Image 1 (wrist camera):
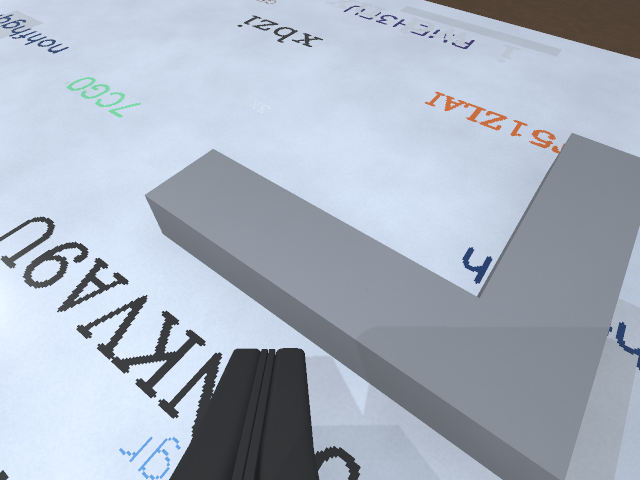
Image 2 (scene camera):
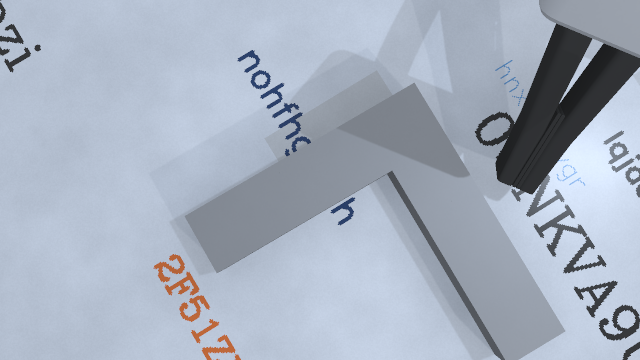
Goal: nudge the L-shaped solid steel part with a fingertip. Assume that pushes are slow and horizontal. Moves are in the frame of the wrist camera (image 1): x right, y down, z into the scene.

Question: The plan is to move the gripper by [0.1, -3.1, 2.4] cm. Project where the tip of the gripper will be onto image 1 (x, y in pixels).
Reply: [283, 253]

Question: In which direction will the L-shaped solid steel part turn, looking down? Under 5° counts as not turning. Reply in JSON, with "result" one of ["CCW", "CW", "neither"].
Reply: {"result": "CW"}

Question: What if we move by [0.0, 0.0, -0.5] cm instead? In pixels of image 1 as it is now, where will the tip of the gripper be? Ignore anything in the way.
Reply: [266, 391]

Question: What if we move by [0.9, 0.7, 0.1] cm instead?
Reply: [306, 409]
